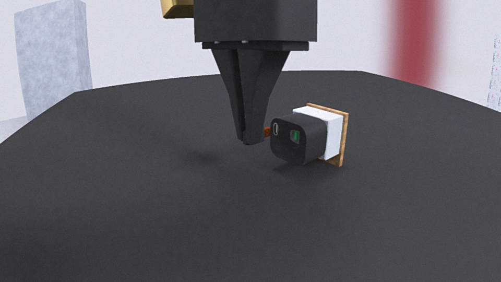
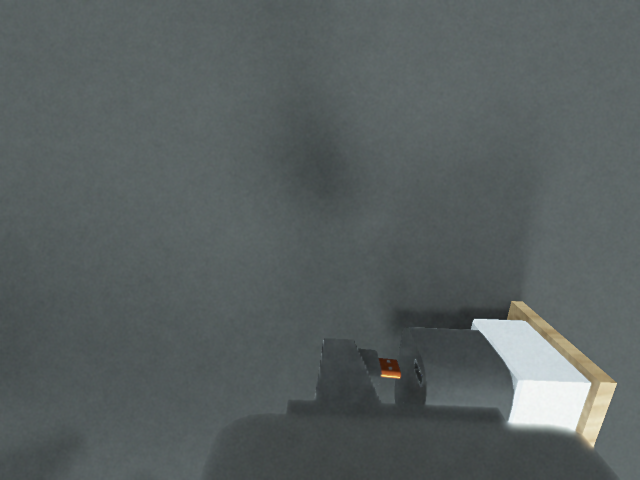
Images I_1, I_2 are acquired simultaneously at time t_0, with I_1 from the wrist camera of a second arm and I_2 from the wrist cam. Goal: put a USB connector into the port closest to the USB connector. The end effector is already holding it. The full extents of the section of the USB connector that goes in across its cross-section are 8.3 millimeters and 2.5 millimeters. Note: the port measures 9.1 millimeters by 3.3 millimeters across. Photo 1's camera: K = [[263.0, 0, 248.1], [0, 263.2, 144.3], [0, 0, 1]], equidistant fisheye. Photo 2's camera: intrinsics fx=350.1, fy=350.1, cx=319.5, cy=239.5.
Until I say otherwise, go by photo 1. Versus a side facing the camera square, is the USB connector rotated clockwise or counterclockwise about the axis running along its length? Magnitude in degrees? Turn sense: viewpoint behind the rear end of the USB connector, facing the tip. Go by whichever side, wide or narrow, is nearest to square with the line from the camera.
Unclear from this view: somewhere between 52 degrees clockwise and 15 degrees clockwise. I'd look again from closer, or from another side.

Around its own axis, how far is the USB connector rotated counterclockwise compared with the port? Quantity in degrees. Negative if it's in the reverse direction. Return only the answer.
0

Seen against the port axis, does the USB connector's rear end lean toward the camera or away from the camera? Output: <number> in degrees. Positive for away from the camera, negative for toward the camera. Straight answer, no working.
3

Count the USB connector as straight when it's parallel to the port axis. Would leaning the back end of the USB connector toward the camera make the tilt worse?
No

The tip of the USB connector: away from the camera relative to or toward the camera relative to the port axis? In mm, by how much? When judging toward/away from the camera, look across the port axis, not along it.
Away, 1.0 mm

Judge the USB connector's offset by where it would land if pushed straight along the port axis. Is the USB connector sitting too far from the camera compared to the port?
Yes

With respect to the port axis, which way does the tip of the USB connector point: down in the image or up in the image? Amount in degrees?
Down, 1 degree

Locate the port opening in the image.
(275, 129)

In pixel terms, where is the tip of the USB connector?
(269, 131)

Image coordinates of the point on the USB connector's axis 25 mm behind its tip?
(244, 138)

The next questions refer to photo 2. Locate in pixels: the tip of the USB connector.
(398, 368)

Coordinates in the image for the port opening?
(418, 372)

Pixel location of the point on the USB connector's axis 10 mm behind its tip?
(369, 366)

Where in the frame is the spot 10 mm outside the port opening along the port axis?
(388, 371)

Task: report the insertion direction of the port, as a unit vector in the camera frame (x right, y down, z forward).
[1.00, 0.05, 0.01]

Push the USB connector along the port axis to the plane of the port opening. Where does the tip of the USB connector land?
(417, 369)

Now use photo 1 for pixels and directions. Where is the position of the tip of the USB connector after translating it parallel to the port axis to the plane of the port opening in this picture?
(275, 129)

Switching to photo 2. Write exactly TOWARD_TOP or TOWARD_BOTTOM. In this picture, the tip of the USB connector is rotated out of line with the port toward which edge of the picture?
TOWARD_BOTTOM

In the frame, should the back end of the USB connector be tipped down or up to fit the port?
down
